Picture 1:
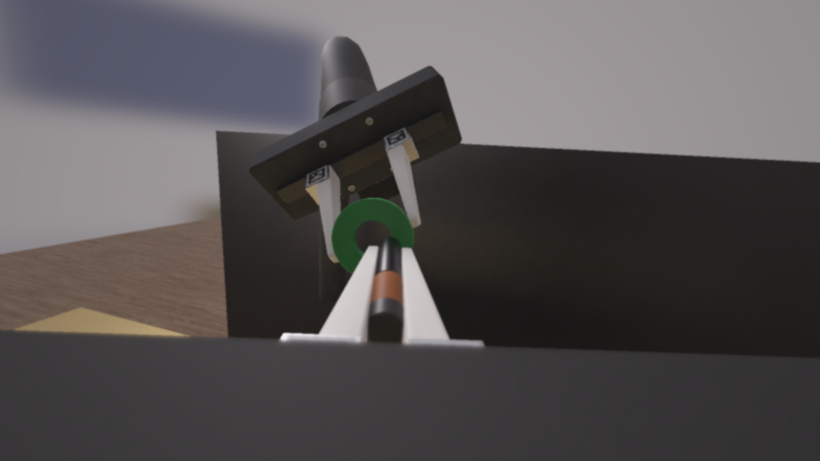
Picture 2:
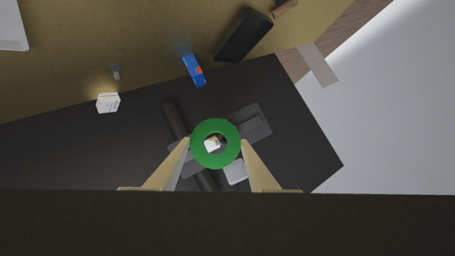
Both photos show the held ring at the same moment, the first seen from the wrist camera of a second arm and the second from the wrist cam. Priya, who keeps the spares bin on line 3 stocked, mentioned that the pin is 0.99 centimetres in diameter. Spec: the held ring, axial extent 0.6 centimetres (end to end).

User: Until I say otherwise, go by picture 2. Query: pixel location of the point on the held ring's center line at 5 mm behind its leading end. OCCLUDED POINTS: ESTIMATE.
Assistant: (215, 142)
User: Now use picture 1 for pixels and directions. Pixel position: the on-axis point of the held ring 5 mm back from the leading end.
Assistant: (373, 237)
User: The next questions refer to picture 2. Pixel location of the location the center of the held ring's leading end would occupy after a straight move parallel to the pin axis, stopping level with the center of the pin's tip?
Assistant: (215, 143)
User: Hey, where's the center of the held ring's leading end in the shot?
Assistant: (215, 143)
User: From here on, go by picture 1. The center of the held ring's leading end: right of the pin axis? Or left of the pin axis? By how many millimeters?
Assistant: left, 8.6 mm
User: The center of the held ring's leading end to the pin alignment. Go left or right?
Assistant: right
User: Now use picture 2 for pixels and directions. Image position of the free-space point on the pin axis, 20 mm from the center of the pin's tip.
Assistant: (226, 138)
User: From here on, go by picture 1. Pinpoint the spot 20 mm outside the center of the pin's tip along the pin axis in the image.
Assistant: (391, 230)
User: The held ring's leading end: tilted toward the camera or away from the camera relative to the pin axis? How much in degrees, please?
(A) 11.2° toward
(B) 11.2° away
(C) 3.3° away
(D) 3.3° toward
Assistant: A
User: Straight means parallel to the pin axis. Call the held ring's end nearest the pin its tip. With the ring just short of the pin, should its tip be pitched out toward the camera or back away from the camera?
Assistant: Back away from the camera
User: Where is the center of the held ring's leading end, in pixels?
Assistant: (372, 239)
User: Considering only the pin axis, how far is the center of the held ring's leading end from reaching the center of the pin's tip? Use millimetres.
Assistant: 5.0 mm
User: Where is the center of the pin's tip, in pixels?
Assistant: (390, 245)
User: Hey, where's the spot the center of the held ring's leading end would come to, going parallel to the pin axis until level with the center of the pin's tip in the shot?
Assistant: (371, 243)
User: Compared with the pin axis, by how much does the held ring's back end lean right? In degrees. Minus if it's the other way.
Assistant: 4.2
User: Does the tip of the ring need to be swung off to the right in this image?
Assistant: Yes.
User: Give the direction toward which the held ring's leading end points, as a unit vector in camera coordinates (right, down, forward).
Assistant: [0.00, 0.13, -0.99]
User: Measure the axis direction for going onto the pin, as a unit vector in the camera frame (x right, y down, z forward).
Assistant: [0.04, 0.33, -0.94]
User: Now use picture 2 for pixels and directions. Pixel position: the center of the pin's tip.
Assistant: (224, 138)
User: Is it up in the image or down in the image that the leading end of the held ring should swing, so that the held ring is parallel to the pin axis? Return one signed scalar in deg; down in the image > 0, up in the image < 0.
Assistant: -11.8
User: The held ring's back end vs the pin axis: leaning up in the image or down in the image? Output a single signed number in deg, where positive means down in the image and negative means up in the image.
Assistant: -11.8
